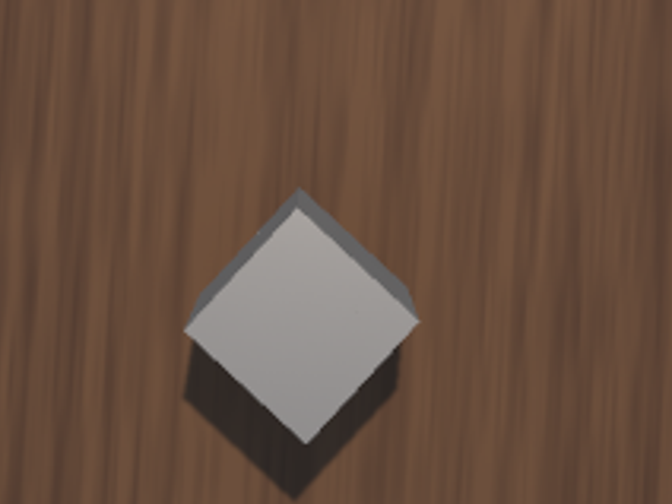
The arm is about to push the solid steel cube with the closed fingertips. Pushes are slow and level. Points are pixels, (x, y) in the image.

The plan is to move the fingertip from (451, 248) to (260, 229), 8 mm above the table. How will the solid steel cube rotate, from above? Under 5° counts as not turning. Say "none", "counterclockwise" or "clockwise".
counterclockwise

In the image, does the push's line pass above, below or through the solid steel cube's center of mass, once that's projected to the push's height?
Above it

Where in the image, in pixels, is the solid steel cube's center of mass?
(302, 307)

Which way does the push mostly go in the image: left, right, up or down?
left
